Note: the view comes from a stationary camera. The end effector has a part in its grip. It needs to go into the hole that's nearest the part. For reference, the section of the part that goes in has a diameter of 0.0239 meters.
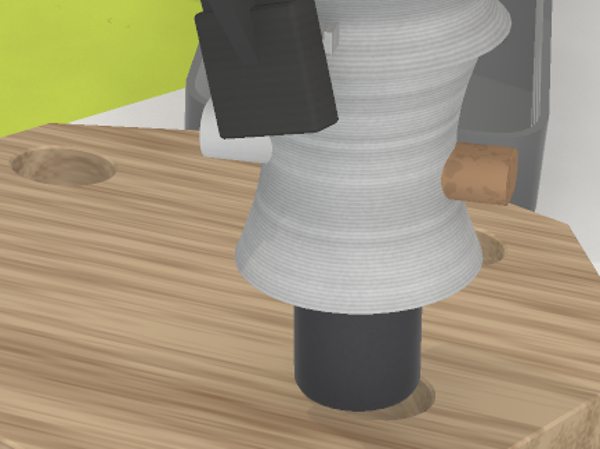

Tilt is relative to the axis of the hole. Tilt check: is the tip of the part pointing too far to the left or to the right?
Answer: right
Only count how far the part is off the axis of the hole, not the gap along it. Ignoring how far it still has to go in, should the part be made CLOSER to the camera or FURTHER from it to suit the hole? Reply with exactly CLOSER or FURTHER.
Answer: FURTHER
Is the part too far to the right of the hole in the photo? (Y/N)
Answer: N
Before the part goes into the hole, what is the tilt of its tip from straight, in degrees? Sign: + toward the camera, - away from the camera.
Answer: -4.5°
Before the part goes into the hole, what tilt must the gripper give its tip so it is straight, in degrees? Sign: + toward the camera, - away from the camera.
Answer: +4.5°
